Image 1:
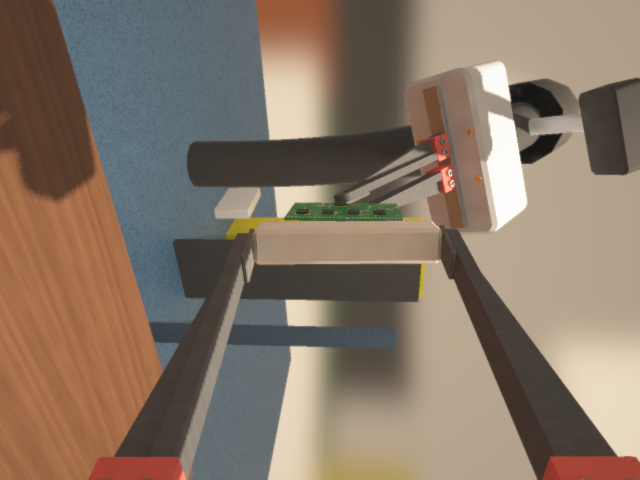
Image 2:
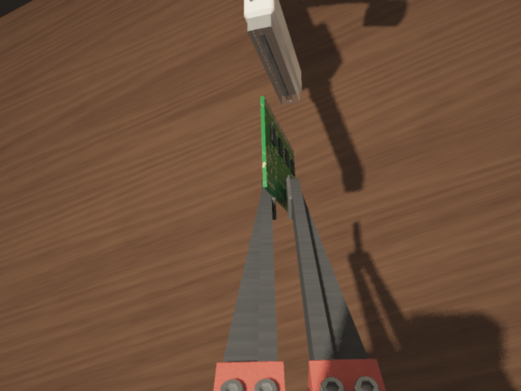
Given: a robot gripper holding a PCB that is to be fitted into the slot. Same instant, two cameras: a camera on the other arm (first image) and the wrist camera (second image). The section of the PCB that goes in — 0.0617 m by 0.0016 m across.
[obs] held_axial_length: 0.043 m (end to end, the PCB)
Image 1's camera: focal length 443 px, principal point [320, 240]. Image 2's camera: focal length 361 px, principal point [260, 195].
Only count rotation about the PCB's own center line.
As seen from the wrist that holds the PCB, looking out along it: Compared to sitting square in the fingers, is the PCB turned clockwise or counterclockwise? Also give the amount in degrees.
Counterclockwise, 15.2 degrees
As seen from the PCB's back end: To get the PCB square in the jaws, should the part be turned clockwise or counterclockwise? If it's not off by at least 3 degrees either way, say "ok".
Clockwise
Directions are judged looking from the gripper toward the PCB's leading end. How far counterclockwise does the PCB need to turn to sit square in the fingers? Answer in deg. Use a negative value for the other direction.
-15.2
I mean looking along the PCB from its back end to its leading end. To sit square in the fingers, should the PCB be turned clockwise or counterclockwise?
Clockwise
